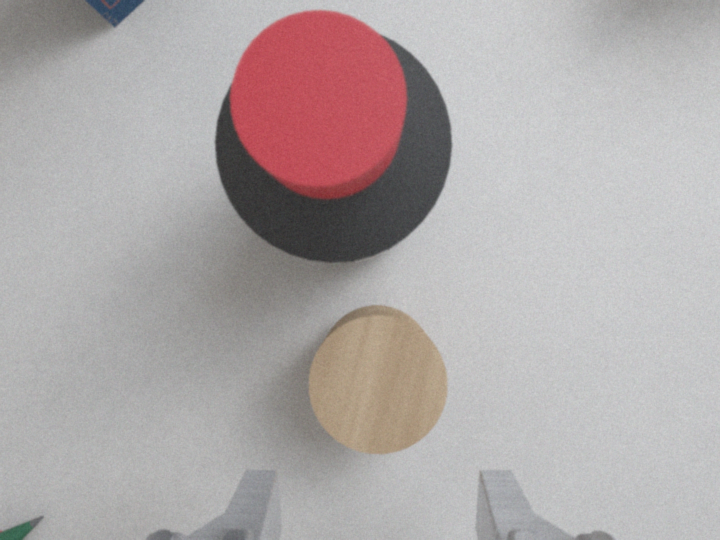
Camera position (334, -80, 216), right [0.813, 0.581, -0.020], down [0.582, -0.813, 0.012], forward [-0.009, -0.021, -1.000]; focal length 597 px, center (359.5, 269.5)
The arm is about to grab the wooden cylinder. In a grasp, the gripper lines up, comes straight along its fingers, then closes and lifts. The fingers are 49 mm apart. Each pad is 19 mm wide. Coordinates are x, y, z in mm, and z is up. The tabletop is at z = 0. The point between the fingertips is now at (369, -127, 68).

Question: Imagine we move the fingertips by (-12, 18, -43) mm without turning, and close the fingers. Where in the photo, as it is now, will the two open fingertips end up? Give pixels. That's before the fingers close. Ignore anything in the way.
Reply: (303, 379) and (455, 378)

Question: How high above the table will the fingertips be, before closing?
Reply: 25 mm

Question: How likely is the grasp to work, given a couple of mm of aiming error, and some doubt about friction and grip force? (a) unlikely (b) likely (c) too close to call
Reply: b

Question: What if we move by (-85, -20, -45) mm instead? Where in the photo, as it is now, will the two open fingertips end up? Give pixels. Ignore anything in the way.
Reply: (53, 342) and (202, 342)

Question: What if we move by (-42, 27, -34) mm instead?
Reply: (236, 303) and (397, 303)

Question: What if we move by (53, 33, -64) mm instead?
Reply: (482, 441) and (621, 441)
